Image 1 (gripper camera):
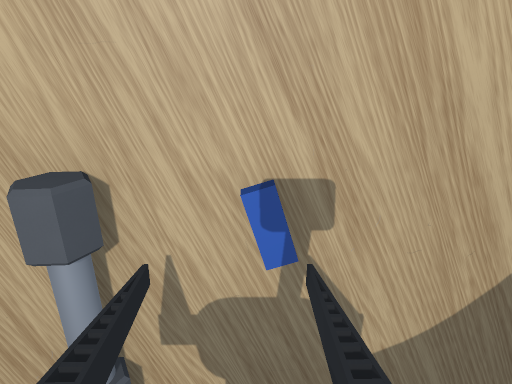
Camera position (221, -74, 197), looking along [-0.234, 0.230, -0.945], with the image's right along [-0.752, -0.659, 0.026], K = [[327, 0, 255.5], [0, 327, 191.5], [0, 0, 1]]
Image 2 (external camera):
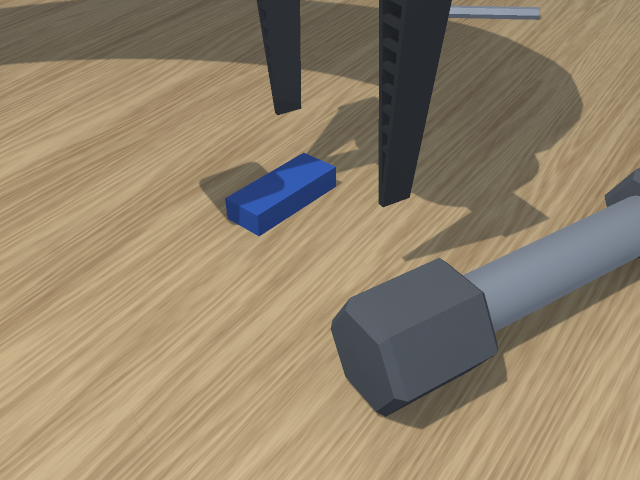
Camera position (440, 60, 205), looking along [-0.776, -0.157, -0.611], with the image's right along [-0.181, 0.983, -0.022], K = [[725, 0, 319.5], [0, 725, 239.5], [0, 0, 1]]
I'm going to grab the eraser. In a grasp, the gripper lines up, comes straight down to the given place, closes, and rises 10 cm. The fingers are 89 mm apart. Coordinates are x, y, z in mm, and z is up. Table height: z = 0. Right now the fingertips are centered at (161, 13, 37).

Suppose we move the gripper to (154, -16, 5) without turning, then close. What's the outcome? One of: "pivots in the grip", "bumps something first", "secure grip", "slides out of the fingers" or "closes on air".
secure grip

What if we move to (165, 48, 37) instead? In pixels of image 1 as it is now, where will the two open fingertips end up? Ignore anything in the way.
(109, 310) and (261, 309)

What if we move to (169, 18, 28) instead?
(136, 264) and (287, 264)

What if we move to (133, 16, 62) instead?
(176, 335) and (348, 334)

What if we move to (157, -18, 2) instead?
(197, 215) and (334, 216)

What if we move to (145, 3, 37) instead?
(182, 279) and (337, 279)

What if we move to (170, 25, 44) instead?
(118, 286) and (281, 286)
